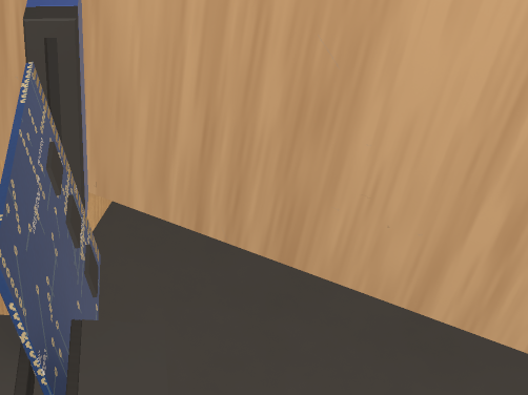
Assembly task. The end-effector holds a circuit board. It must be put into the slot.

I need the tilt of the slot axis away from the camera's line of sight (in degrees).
32.8 degrees
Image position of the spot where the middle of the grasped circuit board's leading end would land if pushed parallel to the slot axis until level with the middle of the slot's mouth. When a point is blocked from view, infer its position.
(67, 143)
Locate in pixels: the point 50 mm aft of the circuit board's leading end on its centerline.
(49, 323)
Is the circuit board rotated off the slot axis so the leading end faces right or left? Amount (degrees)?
0.0 degrees
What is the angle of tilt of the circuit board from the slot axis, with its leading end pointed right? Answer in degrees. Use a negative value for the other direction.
0.0
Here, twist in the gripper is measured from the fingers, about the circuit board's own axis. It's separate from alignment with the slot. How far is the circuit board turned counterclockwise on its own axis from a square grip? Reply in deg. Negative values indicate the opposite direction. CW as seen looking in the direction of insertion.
17.9
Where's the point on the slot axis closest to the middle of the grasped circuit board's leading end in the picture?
(53, 165)
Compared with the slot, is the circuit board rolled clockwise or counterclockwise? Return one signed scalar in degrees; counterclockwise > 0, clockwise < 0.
14.1
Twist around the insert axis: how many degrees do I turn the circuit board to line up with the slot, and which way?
14.1°, clockwise
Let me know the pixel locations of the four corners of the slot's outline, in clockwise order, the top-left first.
(44, 37), (56, 37), (66, 236), (55, 236)
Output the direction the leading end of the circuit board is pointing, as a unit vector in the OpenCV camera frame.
[0.05, -0.49, 0.87]
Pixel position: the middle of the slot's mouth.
(56, 143)
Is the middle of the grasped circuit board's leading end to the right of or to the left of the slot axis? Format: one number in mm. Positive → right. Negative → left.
2.7
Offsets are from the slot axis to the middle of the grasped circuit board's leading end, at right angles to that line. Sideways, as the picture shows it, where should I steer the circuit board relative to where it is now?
Further left
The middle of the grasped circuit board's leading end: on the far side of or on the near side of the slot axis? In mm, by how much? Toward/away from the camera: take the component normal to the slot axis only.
Near side, 0.5 mm
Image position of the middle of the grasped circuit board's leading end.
(65, 164)
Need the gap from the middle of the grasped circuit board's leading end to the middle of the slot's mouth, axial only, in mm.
9.0 mm
